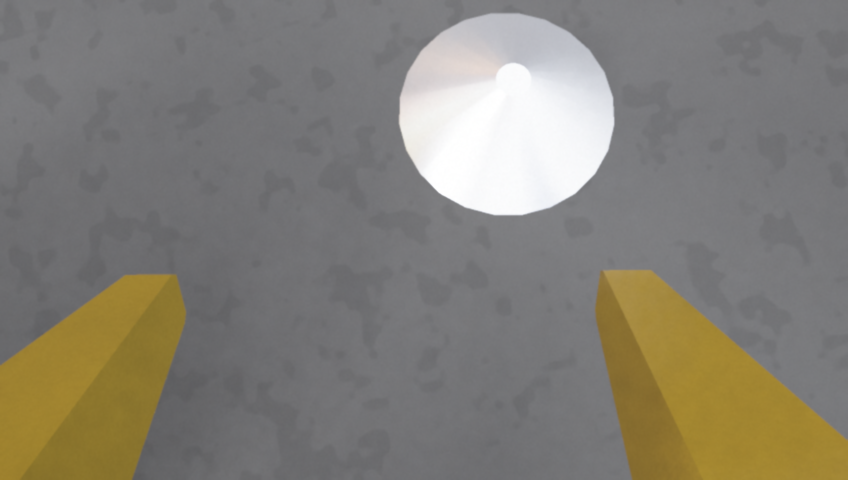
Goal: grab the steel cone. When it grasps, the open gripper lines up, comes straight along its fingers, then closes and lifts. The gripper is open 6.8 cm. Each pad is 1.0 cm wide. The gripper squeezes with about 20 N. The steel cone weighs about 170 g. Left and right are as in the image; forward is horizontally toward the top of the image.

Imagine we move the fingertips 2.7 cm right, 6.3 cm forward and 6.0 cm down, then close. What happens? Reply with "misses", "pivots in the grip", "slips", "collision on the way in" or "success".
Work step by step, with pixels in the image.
Open fingertips: (381, 86) and (640, 82)
Their height above the table: 1.1 cm
Way in: clear.
The fingers overlap it by 1.2 cm from their tips.
They meet a corner or a slope.
That's too steep for friction to hold.
Answer: slips
